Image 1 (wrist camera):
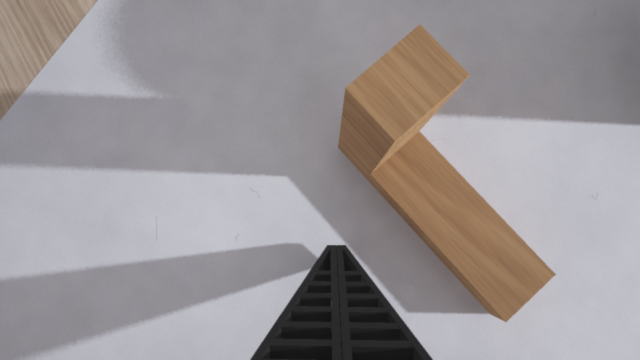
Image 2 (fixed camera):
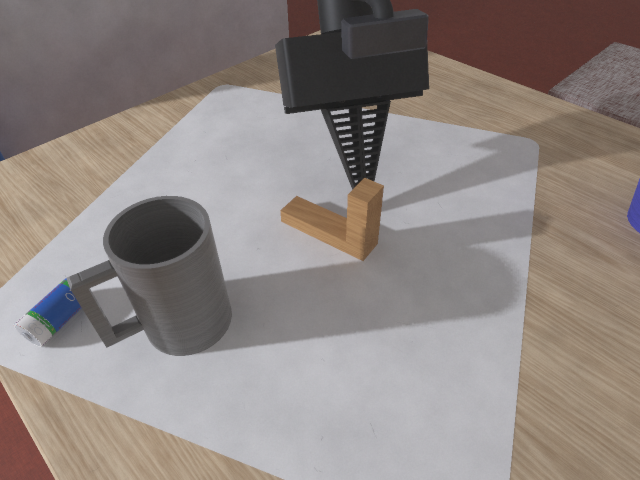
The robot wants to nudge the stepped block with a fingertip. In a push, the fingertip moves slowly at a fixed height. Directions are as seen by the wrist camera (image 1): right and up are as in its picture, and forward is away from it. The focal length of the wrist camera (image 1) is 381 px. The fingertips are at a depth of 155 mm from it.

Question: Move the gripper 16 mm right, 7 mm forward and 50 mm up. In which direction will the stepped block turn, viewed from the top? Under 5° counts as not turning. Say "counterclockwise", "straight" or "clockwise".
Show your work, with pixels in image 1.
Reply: The push goes from (336, 255) to (374, 134).
In image 1, it goes mostly up.
The center of mass is at (420, 171). Projected to the push's height, it's at (410, 178).
The push's line passes left of the center of mass.
Pushing up, left of the center of mass, turns it clockwise.
Answer: clockwise
